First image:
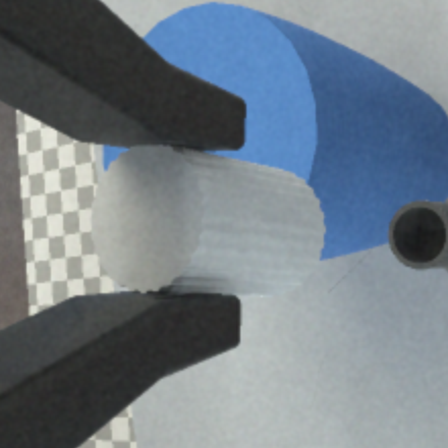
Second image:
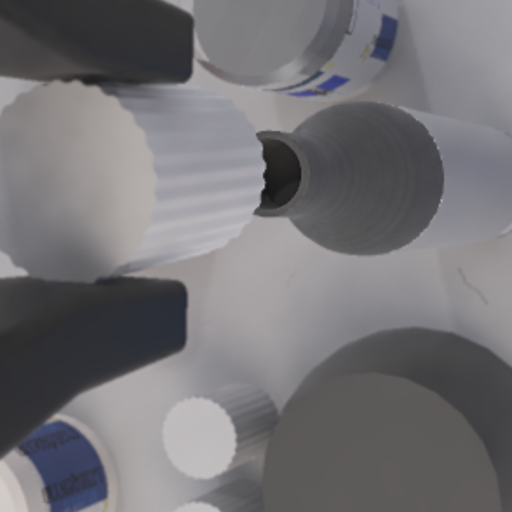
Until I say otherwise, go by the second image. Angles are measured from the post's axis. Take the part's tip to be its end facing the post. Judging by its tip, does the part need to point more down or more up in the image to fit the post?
down
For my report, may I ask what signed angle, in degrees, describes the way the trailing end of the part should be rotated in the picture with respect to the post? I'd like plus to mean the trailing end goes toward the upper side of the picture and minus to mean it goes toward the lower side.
+4°
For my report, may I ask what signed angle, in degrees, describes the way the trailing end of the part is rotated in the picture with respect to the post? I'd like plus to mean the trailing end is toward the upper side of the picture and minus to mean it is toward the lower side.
-4°
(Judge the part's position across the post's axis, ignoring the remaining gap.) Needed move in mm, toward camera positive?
-5.5 mm
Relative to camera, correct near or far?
Far
